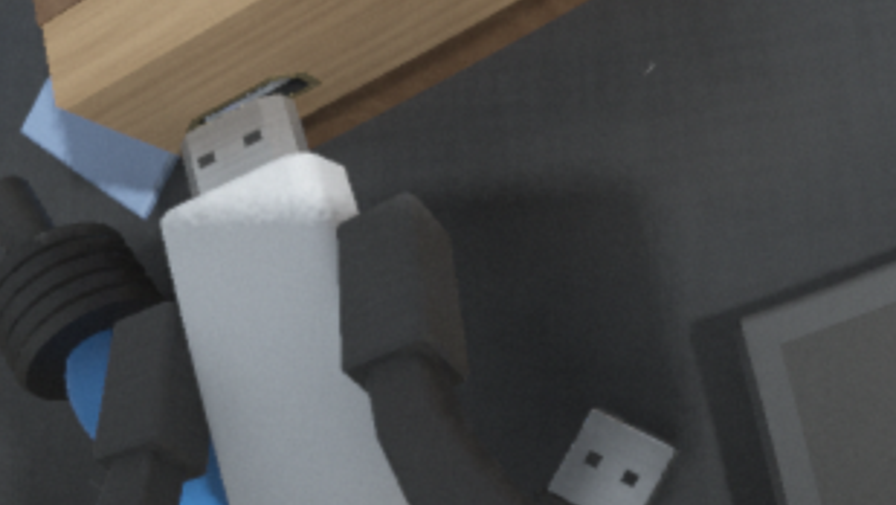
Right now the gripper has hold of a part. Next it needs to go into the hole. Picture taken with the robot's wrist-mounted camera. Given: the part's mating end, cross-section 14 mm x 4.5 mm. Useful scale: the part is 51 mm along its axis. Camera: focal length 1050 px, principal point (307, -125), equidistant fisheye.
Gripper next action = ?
Move the part 2 mm right and 1 mm farther from the camera. Then slide it straight in.
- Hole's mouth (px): (247, 106)
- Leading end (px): (231, 120)
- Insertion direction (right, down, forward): [-0.28, -0.75, 0.61]
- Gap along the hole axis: 1 mm
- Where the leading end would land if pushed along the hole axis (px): (228, 109)
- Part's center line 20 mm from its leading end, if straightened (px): (278, 285)
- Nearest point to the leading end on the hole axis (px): (250, 116)
